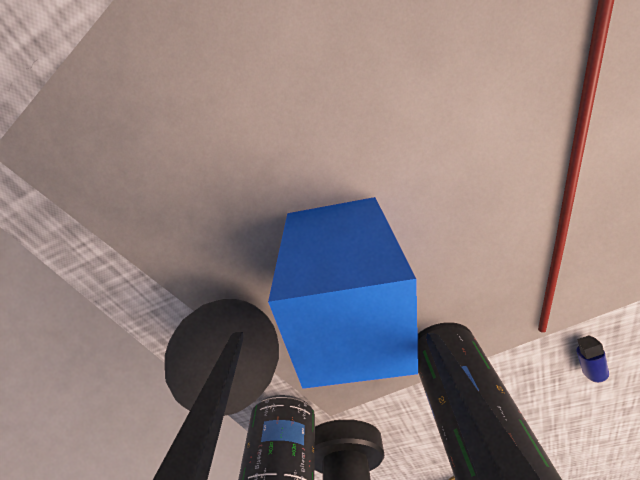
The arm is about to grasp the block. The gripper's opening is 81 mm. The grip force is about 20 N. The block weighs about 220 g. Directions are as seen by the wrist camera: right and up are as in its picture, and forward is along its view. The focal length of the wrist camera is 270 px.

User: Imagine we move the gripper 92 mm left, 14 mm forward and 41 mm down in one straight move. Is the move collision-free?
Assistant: No.

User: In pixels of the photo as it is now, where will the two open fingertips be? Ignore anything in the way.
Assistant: (61, 409) and (228, 409)

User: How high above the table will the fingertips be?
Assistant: 82 mm
